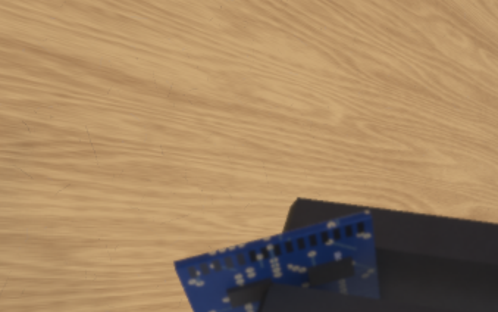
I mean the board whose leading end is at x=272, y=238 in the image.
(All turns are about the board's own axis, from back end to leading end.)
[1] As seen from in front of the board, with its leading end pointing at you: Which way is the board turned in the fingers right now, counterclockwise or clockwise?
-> counterclockwise
